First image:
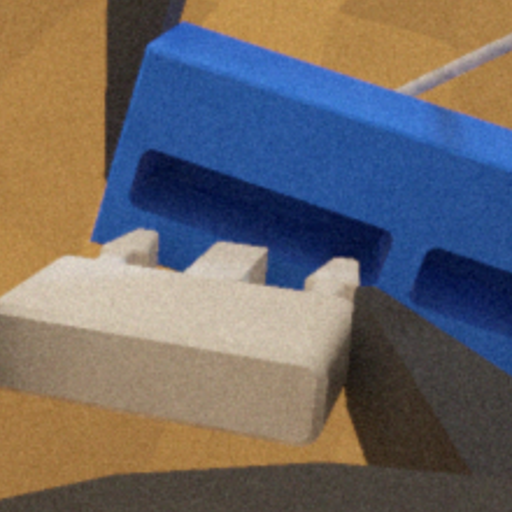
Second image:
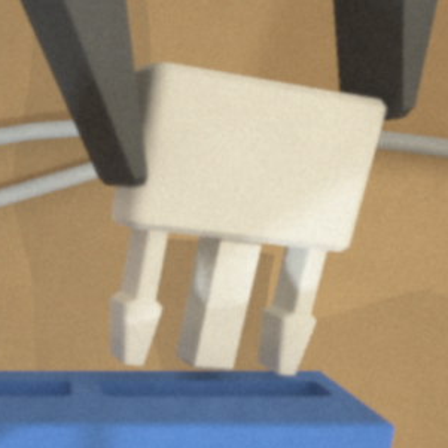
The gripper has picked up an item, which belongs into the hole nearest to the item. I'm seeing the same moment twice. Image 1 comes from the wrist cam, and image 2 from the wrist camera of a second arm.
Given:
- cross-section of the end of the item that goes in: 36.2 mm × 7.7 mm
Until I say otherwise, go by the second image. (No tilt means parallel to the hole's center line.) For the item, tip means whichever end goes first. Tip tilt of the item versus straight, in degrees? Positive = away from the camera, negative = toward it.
-2°

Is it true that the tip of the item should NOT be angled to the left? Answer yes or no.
yes

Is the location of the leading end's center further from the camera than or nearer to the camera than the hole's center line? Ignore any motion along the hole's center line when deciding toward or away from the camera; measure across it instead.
Further

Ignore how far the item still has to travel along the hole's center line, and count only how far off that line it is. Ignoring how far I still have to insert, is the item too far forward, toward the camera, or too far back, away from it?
It's too far back.

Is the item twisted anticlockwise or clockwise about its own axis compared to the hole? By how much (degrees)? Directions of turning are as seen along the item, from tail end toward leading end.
14° anticlockwise

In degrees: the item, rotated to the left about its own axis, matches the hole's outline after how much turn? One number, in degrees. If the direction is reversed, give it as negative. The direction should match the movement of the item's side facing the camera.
14

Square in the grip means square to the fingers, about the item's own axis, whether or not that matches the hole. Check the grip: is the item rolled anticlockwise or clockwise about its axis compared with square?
Clockwise
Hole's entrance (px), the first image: [258, 218]
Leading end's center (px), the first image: [241, 270]
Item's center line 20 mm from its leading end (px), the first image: [203, 310]
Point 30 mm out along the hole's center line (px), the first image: [230, 283]
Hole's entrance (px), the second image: [213, 388]
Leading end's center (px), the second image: [203, 363]
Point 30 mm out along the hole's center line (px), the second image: [230, 199]
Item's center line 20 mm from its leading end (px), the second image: [228, 247]
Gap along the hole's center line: 2 mm
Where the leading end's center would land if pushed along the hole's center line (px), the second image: [201, 376]
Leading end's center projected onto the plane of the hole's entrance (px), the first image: [243, 265]
